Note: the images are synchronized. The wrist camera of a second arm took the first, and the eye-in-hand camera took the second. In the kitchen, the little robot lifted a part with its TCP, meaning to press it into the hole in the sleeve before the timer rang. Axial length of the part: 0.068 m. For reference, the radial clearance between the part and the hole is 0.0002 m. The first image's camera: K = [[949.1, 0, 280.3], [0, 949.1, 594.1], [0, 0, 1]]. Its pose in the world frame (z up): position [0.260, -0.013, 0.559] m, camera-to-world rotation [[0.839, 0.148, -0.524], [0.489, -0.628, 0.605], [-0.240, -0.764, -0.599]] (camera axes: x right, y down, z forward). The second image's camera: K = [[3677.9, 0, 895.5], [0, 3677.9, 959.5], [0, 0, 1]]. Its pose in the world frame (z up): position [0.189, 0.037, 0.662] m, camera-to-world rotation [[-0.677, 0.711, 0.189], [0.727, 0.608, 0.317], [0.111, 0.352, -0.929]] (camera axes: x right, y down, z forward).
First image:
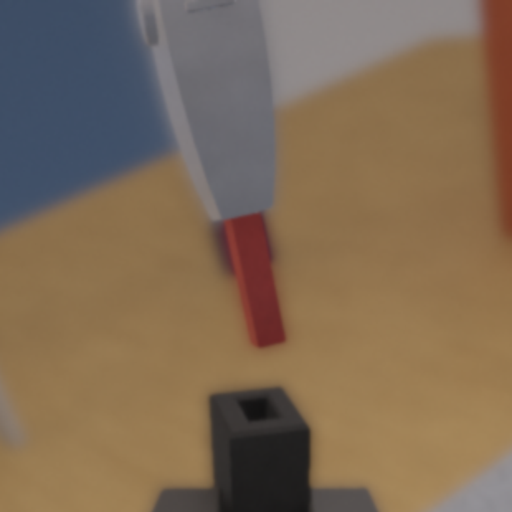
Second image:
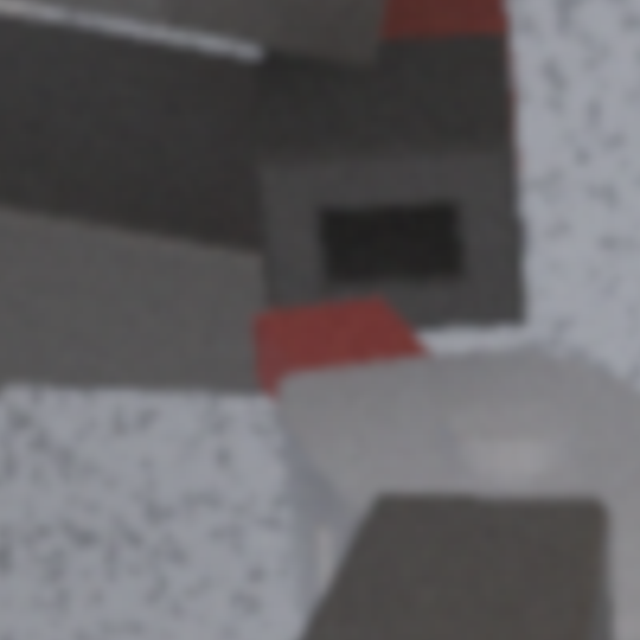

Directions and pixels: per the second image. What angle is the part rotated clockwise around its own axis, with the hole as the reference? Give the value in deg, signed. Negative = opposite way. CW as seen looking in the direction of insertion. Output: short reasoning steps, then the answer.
Across its leading end, its midline runs from (253, 347) to (381, 330)
Matched to the hole, that would run from (253, 349) to (381, 328)
So it's rolled about 2° clockwise
Final answer: 2
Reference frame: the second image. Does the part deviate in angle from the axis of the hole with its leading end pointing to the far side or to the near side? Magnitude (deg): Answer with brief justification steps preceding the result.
Leading end at (317, 339)
10 mm back along its center line: (386, 416)
If it were straight, that would be at (310, 463)
The difference has a component of 45.2 px to the near side
At about 26.18 px/mm, that's 45.2 / 26.18 = 1.7 mm
Its tail end leans asin(1.7 / 10) = 10° that way, so its leading end points to the far side
Final answer: 10 degrees to the far side
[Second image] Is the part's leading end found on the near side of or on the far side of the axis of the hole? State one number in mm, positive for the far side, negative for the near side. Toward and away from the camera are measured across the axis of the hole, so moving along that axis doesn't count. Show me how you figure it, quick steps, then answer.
The second image: leading end at (317, 339), hole at (390, 245)
The first image: leading end at (268, 344), hole at (257, 407)
Let g be the gap along the axis, d the offset away from the second image's camera, and s the offset to the right in the second image
s ≈ -2.5 mm
In the second image it looks 3.5 mm out along the axis: 0.4 g + 0.92 d + 0.02 s = 3.5
In the first image it looks 5.4 mm out along the axis: 0.91 g + 0.04 d + 0.41 s = 5.4
Solving: g = 7.0 mm, d = 0.8 mm
Final answer: 0.8
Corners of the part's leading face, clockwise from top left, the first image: (249, 345), (277, 338), (288, 343), (258, 350)
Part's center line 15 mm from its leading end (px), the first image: (229, 160)
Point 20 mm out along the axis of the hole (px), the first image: (253, 180)
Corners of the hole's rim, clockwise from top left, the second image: (317, 212), (455, 204), (462, 277), (326, 286)
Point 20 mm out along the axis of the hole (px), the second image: (383, 487)
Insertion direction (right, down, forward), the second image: [-0.10, -0.57, 0.82]
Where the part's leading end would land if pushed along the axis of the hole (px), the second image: (322, 260)
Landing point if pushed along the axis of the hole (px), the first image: (269, 418)
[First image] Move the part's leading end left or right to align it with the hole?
Left
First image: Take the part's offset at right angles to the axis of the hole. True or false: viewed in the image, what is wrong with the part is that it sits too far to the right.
True
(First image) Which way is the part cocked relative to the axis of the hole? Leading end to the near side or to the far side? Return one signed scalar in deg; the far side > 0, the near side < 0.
-14
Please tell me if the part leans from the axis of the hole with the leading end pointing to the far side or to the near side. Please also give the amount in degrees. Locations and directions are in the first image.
14 degrees to the near side
